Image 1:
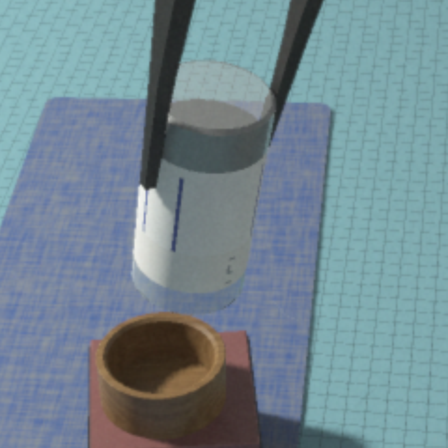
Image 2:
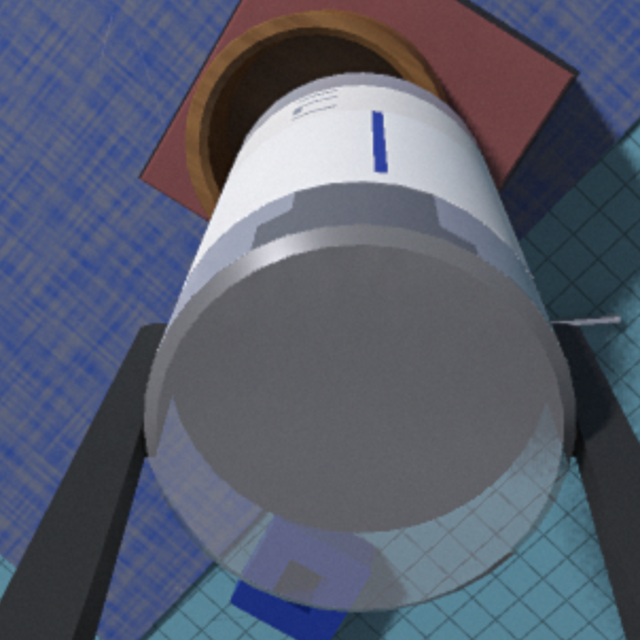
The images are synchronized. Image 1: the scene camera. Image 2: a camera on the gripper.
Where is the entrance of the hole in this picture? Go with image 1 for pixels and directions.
[160, 353]

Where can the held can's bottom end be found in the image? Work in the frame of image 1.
[187, 279]

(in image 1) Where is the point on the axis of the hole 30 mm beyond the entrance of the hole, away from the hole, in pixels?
[157, 310]

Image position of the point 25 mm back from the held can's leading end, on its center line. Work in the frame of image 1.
[192, 240]

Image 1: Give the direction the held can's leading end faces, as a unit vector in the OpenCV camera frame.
[-0.07, 0.61, 0.79]

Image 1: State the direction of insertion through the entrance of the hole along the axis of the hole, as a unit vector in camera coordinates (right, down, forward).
[0.07, 0.64, 0.76]

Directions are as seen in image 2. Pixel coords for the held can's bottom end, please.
[360, 199]

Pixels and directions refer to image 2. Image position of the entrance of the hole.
[315, 147]

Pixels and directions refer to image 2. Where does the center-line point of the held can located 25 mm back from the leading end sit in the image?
[360, 235]

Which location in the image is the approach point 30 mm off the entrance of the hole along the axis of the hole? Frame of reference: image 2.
[299, 165]

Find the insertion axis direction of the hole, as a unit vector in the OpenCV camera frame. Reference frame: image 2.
[0.09, -0.20, 0.98]

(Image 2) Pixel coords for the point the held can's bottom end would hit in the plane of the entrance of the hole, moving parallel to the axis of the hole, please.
[376, 167]

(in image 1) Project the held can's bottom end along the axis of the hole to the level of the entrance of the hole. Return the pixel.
[190, 346]

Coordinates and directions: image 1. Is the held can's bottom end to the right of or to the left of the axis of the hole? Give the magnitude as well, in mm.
16.3 mm right

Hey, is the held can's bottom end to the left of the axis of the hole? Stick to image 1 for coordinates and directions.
No

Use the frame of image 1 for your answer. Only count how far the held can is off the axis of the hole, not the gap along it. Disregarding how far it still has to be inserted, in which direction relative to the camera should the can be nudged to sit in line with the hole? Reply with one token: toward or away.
toward

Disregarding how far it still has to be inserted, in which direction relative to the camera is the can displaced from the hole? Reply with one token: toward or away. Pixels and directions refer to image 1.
away

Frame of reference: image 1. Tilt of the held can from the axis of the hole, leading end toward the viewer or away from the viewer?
Away

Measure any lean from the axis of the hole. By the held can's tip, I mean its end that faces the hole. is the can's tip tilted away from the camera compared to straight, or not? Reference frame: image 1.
yes

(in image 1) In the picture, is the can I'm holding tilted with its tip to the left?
Yes

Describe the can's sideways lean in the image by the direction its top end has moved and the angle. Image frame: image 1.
Right, 8°
